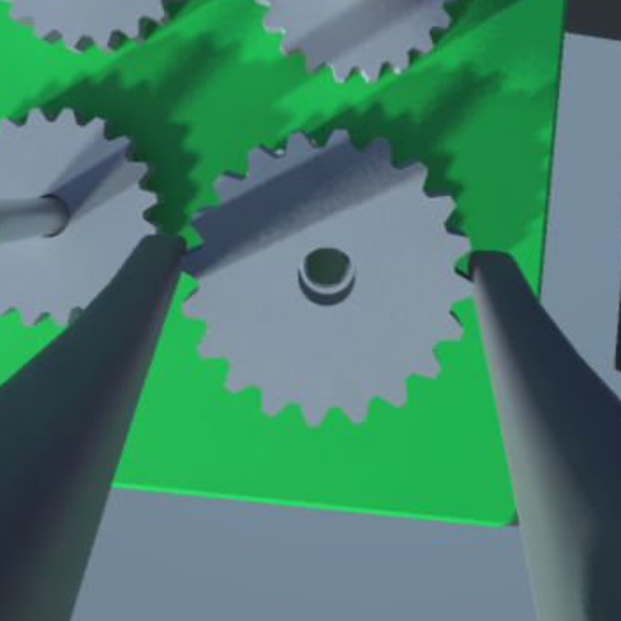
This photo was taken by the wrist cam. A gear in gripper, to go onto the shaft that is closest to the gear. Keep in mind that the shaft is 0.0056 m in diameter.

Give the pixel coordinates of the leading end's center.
[327, 266]
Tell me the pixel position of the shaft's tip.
[326, 264]
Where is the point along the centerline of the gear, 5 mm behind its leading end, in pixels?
[327, 273]
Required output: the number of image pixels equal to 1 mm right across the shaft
8.4
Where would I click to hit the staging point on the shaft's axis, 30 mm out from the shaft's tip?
[328, 287]
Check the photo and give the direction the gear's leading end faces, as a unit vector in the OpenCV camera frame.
[-0.03, 0.05, 1.00]
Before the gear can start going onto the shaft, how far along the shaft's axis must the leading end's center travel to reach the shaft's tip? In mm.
Unclear from nearly end-on: probably 1 to 16 mm. A look from the side would help.
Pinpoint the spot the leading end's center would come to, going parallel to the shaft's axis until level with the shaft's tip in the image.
[327, 264]
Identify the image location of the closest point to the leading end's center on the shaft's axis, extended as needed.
[326, 266]
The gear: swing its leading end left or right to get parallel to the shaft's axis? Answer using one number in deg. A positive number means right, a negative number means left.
-1
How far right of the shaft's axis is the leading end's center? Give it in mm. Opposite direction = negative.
0.1
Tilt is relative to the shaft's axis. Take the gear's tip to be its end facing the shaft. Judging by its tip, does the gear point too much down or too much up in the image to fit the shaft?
up
